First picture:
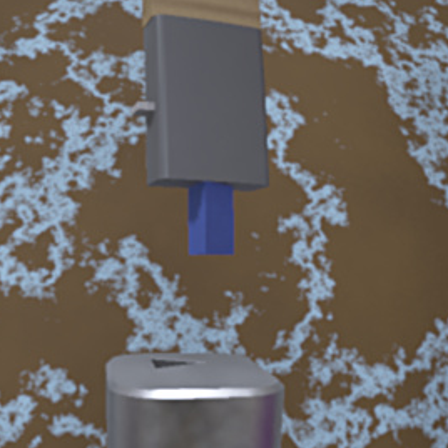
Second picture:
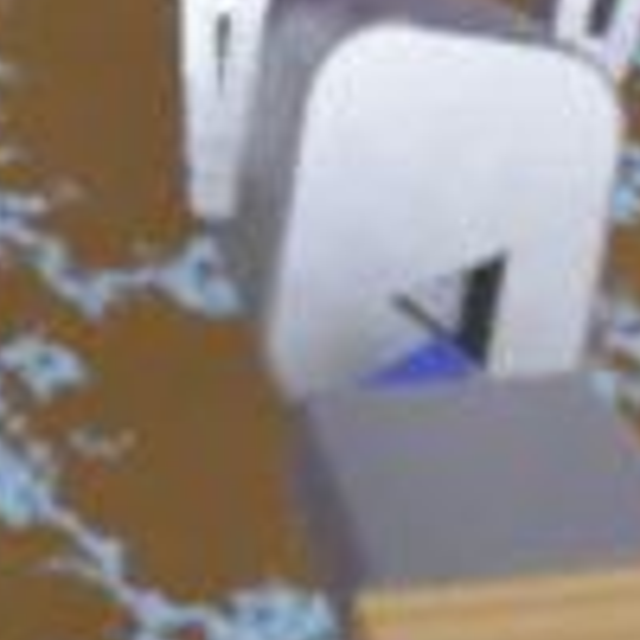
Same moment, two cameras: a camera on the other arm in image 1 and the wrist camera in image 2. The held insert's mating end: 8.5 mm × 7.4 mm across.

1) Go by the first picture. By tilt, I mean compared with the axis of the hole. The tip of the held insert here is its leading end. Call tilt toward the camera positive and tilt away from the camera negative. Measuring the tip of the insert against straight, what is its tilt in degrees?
+2°
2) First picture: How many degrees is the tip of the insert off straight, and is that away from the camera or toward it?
2°, toward the camera
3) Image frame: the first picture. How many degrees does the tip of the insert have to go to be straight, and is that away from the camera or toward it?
2°, away from the camera
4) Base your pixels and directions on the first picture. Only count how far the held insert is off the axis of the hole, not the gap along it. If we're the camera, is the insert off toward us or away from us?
away from us
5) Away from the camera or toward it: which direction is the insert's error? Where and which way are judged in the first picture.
Away from the camera.
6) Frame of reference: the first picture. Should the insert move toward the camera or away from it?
toward
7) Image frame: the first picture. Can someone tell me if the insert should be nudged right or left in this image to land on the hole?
It should be nudged left.
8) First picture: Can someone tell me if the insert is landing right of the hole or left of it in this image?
It's landing right of it.
